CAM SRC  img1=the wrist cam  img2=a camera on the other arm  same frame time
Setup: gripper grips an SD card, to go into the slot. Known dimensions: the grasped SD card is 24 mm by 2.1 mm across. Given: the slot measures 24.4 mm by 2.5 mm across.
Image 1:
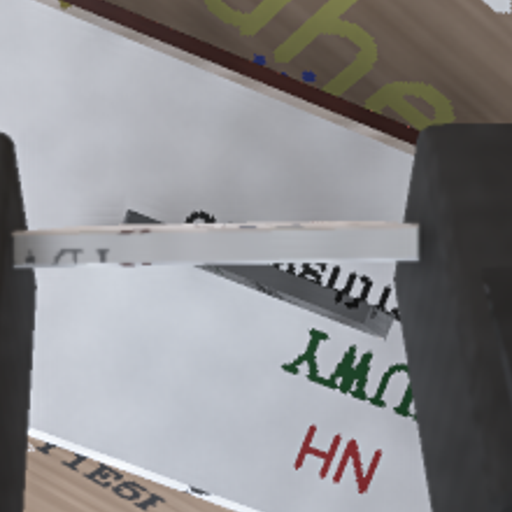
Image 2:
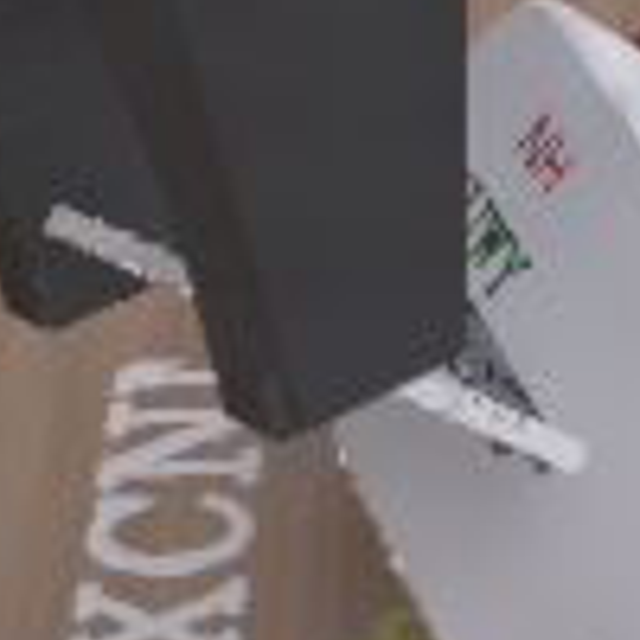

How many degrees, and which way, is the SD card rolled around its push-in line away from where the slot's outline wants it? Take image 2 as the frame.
22° counterclockwise.

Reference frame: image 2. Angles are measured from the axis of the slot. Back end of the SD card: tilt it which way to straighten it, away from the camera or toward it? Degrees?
Away from the camera, 4°

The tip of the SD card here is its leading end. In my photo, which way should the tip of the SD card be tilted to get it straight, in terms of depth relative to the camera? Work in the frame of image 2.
Toward the camera

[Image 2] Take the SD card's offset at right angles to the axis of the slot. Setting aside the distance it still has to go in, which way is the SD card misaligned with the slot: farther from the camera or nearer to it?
Nearer

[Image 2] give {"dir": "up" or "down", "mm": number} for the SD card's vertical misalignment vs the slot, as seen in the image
{"dir": "down", "mm": 3}

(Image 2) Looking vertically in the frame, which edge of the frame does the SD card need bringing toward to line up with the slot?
The top edge

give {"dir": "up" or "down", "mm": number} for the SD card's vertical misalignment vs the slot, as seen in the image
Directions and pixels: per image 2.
{"dir": "down", "mm": 3}
